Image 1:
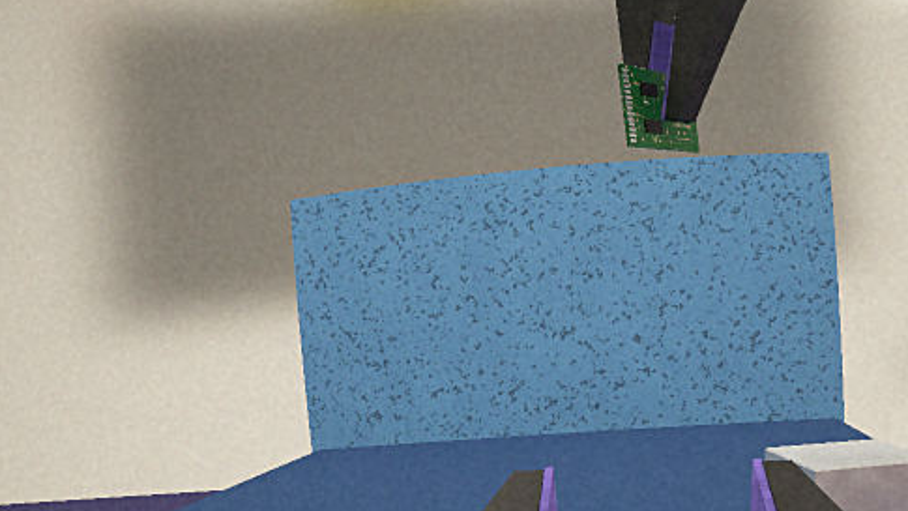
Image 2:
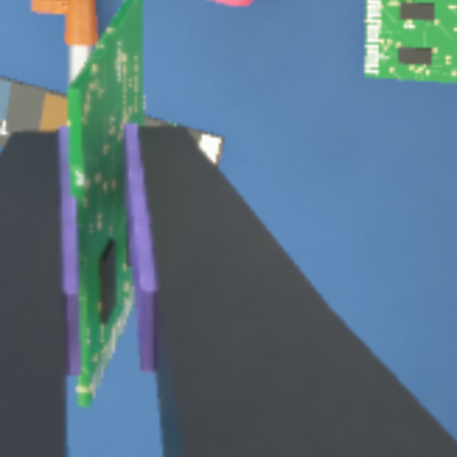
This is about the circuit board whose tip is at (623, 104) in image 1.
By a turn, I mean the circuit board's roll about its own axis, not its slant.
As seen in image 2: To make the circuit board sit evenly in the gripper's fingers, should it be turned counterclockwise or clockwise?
Counterclockwise
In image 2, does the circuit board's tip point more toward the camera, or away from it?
Away
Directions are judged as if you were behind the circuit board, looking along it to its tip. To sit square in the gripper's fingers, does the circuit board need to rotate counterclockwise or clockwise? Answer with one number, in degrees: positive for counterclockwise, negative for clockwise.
17.5
